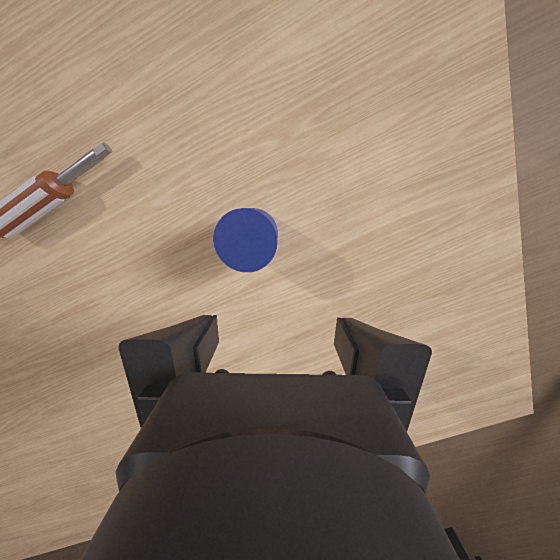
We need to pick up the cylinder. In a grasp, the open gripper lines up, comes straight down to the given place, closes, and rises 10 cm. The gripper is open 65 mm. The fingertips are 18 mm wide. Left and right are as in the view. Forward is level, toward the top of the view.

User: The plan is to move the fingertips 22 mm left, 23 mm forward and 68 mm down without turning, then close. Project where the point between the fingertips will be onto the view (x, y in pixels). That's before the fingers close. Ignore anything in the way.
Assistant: (250, 259)

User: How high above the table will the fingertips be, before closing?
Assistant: 29 mm

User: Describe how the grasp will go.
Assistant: It's held firmly, and lifts cleanly.
